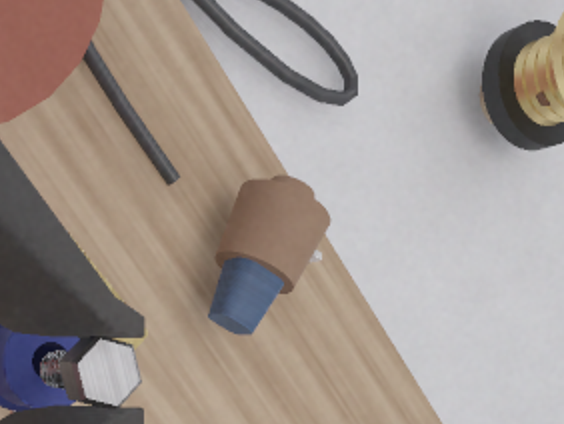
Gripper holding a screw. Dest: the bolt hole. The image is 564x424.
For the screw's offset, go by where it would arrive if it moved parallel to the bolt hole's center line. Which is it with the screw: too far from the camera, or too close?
Too far from the camera, 0.8 mm.
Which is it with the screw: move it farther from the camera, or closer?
Move it closer to the camera, 0.8 mm.
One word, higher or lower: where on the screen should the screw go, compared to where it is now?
higher
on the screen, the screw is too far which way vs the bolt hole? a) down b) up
a
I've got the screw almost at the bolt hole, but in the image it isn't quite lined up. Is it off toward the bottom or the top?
bottom
